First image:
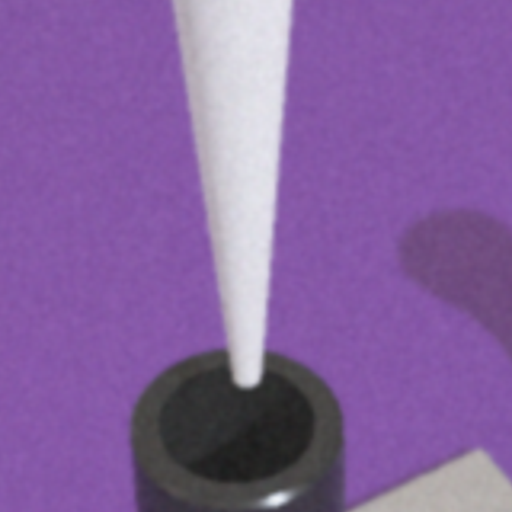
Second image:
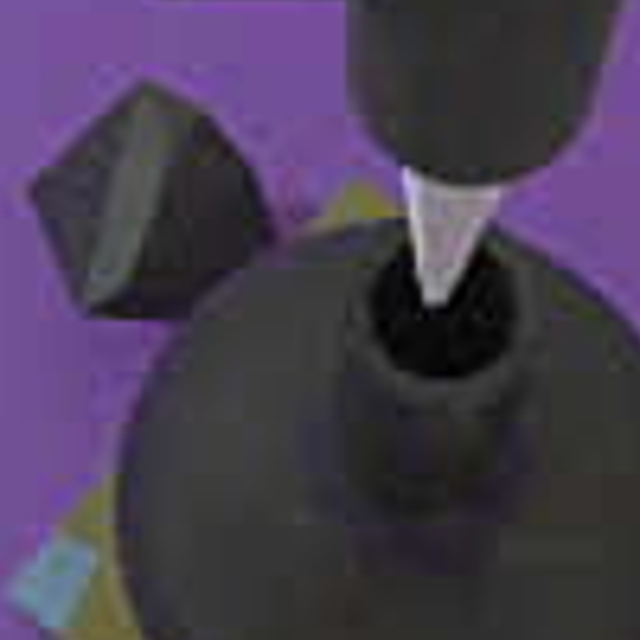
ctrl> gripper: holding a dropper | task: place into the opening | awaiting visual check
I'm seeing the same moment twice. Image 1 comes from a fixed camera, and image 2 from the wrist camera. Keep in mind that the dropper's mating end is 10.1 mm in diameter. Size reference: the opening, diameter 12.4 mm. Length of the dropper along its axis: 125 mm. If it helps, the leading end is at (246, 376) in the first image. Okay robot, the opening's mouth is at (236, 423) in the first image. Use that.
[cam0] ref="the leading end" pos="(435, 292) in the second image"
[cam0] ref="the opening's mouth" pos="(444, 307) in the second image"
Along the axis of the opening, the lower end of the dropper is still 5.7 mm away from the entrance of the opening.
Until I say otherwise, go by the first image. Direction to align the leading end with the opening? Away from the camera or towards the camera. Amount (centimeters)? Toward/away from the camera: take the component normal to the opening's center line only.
0.0 cm
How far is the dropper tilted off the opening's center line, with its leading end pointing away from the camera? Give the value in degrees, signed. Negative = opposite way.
0
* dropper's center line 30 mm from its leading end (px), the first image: (235, 85)
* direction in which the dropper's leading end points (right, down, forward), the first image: [-0.03, 0.55, 0.83]
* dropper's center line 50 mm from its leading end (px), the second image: (469, 81)
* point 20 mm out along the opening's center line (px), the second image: (457, 239)
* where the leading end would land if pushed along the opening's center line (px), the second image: (432, 310)
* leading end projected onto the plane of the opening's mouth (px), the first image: (248, 425)
